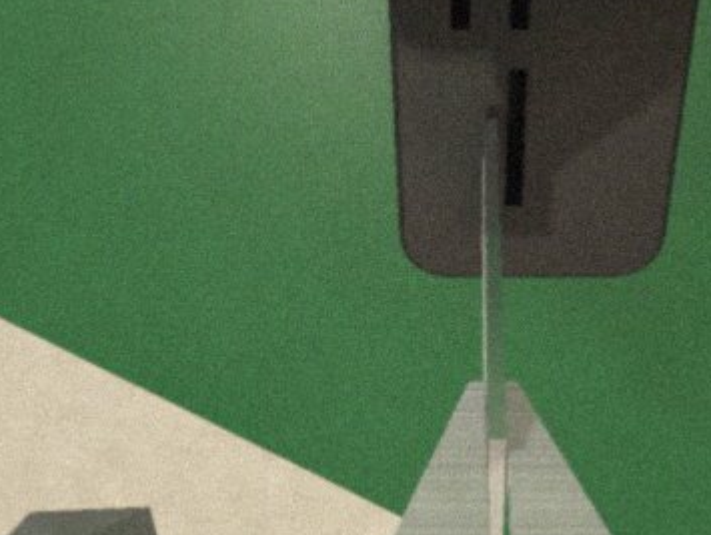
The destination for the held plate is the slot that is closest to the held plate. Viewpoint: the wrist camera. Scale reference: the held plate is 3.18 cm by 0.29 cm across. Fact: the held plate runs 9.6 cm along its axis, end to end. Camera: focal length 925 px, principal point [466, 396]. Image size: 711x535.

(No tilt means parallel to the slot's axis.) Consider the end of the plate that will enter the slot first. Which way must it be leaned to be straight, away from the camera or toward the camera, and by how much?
Away from the camera, 9.1°

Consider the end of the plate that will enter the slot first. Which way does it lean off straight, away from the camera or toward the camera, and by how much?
Toward the camera, 9.1°
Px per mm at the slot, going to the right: 4.3

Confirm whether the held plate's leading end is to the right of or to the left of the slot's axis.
Left

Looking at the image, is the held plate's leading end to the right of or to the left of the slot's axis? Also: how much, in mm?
Left, 7.0 mm

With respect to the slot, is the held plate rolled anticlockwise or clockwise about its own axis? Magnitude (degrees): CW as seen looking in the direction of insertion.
0.0°

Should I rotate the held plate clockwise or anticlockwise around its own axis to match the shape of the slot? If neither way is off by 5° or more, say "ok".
ok
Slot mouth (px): [515, 140]
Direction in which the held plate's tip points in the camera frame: [0.01, -0.72, 0.69]
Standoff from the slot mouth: 2.7 mm

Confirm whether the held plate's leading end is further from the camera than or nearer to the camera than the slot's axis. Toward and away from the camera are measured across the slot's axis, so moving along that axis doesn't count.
Further

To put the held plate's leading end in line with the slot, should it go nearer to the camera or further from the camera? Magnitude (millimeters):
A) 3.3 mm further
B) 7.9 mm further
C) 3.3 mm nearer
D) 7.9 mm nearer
D
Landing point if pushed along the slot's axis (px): [488, 175]
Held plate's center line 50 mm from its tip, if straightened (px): [493, 286]
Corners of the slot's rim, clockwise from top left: [508, 69], [527, 69], [522, 206], [504, 206]
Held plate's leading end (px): [489, 179]
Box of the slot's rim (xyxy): [504, 69, 527, 206]

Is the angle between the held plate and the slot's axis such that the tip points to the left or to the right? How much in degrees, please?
Right, 1.2°

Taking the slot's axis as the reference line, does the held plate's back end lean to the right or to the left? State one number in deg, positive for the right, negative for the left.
-1.2
